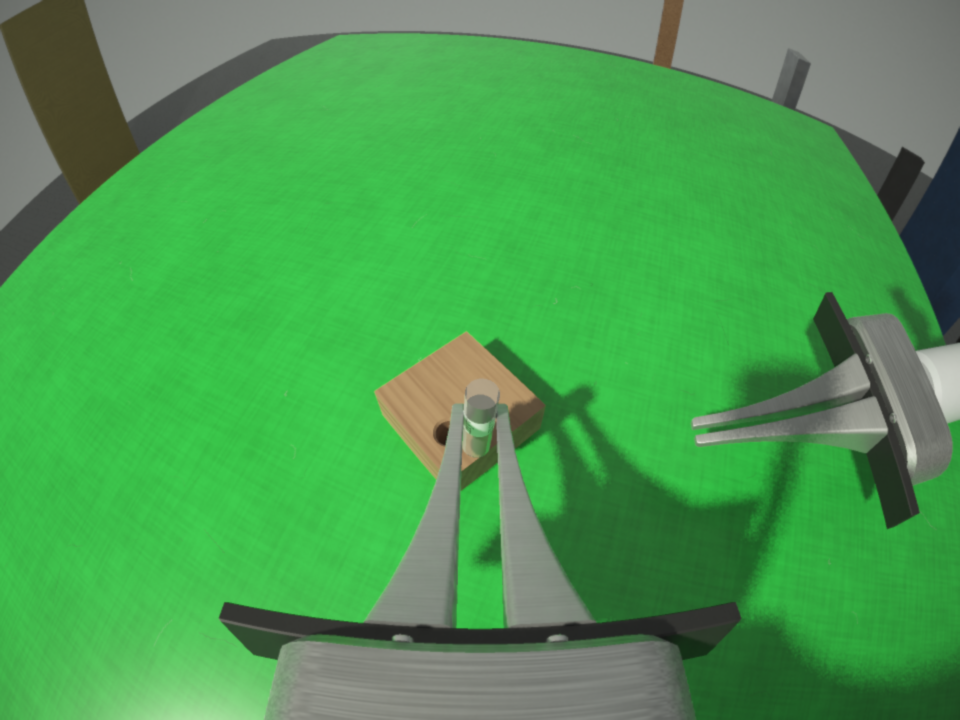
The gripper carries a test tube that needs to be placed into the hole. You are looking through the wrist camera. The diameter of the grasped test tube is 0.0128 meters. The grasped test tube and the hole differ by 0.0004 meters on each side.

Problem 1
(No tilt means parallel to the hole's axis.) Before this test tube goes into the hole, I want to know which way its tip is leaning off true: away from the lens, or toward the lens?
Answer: Away from the lens
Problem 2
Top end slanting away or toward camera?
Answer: toward
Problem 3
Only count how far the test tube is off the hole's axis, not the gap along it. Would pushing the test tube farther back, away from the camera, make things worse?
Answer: No
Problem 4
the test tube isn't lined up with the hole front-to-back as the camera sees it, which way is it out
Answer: forward, toward the camera
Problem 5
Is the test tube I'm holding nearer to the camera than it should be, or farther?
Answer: It's nearer than it should be.
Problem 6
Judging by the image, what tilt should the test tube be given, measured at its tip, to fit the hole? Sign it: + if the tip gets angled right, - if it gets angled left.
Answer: 2.9°
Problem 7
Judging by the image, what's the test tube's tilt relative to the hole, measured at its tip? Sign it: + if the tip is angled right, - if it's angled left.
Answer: -2.9°
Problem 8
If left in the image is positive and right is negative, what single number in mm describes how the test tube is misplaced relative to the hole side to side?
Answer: -11.9 mm
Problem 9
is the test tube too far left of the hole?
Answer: no
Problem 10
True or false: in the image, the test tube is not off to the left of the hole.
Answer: True
